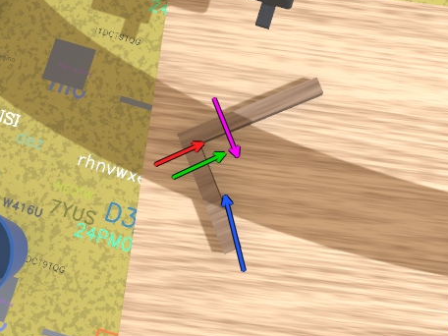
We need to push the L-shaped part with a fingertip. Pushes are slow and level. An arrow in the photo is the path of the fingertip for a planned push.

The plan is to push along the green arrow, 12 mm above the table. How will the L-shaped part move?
It slides along with almost no turn.
